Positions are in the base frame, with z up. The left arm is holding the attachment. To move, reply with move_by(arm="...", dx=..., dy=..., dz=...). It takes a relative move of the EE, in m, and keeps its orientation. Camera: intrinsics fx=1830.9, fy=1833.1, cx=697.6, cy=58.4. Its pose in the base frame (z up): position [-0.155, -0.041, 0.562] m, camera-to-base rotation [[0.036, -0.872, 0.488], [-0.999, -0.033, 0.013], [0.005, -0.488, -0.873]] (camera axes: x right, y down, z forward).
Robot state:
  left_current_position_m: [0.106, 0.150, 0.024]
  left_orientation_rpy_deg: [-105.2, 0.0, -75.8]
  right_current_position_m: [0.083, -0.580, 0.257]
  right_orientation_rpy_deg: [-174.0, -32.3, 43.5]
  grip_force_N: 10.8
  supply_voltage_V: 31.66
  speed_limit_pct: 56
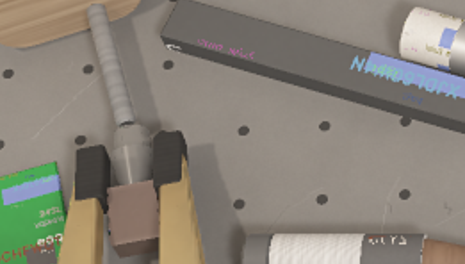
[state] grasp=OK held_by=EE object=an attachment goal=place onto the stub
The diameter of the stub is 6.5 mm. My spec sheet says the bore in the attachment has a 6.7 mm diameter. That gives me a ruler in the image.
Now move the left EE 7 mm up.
move_by(arm="left", dx=0.000, dy=0.000, dz=0.007)
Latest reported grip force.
10.8 N
